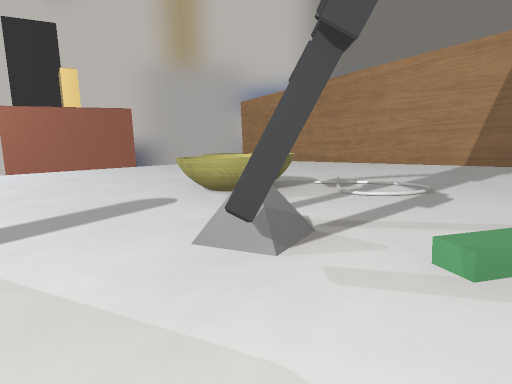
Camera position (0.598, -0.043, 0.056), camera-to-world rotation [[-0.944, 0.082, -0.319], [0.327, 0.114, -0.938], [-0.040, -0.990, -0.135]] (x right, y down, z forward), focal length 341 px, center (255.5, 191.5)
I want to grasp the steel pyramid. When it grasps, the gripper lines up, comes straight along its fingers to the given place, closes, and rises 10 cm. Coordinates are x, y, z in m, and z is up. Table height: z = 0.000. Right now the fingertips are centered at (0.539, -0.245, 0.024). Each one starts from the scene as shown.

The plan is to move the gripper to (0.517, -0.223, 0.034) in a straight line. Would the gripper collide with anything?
No.

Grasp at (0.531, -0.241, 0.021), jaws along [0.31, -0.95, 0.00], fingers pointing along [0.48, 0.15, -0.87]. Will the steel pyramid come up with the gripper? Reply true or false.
false

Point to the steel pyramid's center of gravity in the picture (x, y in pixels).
(255, 219)
